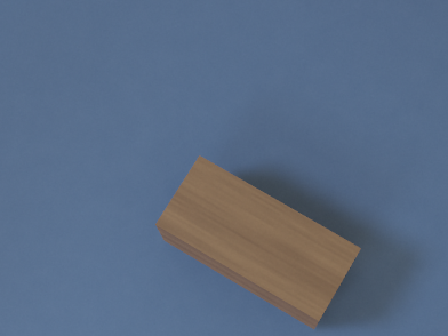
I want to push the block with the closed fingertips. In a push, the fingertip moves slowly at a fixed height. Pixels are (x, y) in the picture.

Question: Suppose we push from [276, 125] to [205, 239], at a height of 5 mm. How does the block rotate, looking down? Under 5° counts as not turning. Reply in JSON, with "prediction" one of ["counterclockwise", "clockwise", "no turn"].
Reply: {"prediction": "counterclockwise"}
